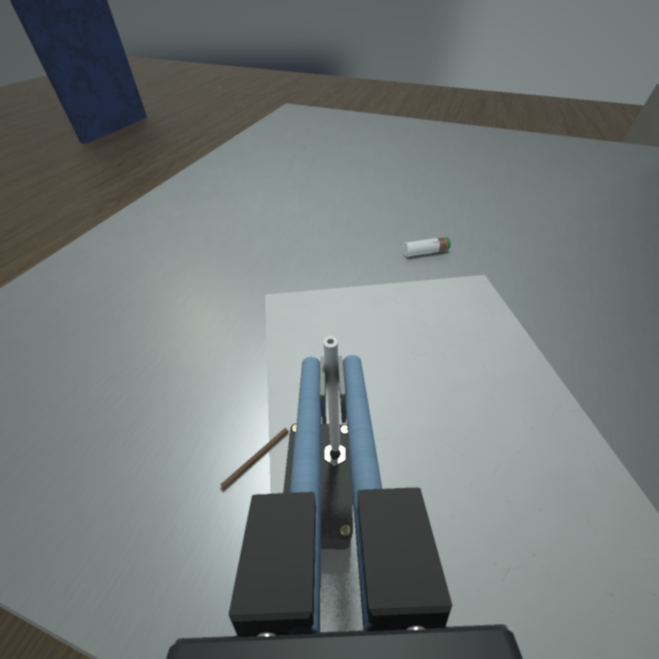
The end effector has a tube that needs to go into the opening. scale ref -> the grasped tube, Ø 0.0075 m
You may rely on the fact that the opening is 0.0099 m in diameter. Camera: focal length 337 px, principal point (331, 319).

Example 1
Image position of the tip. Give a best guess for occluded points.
(335, 446)
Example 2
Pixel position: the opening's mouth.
(335, 453)
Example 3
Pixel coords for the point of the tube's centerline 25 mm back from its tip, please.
(334, 432)
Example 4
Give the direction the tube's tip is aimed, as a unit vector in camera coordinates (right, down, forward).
[0.03, 0.69, 0.73]
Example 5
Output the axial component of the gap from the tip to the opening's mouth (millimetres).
10
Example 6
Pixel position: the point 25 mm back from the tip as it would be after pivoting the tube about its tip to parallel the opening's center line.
(336, 432)
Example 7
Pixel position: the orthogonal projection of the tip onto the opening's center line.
(335, 448)
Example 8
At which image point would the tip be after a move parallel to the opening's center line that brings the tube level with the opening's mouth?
(335, 451)
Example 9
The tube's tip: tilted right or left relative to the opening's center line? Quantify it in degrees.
2.4° right
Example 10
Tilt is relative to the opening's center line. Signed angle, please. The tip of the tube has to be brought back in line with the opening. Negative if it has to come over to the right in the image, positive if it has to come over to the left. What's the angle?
2.4°
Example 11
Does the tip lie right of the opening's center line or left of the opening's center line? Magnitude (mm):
0 mm
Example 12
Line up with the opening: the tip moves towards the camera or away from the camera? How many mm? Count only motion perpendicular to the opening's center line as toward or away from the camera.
2 mm towards
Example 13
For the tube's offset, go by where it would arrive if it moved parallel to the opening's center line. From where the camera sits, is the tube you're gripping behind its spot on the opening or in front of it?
Behind
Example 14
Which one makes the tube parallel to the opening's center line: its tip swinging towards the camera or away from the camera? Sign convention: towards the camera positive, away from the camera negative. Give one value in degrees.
0.2
